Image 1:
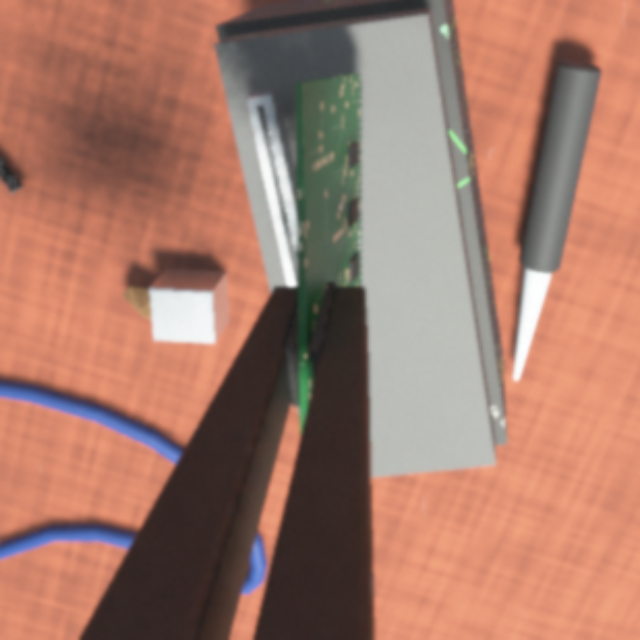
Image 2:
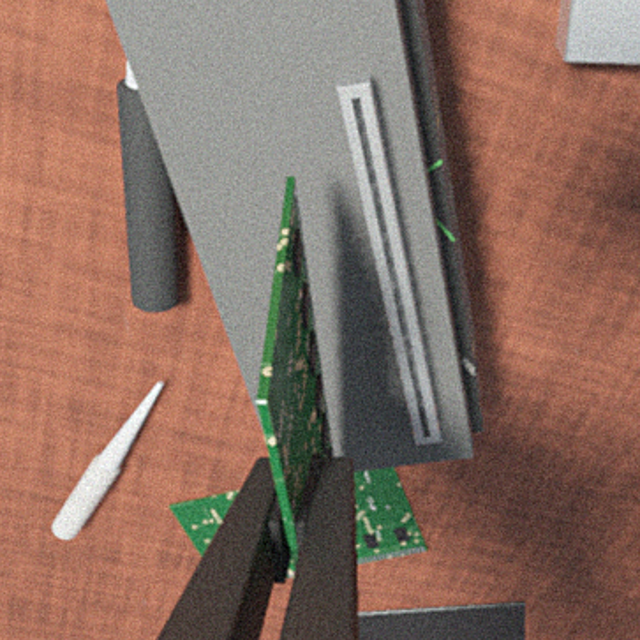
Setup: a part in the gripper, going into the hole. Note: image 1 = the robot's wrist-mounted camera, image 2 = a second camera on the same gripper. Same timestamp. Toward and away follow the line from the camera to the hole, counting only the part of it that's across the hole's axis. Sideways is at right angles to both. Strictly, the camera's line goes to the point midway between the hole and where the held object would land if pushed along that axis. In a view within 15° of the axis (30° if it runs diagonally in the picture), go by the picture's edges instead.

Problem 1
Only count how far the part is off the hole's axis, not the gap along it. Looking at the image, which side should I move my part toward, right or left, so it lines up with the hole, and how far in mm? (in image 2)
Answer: Right, 17.8 mm
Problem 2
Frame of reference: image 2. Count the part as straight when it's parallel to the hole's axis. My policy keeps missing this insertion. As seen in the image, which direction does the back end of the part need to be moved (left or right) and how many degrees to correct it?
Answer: Left, 3 degrees
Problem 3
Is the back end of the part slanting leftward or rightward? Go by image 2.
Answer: It slants rightward.
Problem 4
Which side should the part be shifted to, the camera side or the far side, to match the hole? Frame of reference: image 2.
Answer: The camera side, 12.1 mm.
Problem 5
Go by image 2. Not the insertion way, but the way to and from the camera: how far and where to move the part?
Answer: 12.1 mm closer to the camera
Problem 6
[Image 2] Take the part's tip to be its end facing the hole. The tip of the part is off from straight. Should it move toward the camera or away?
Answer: away
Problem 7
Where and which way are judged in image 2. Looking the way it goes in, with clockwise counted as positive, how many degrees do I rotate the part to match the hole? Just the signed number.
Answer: -8
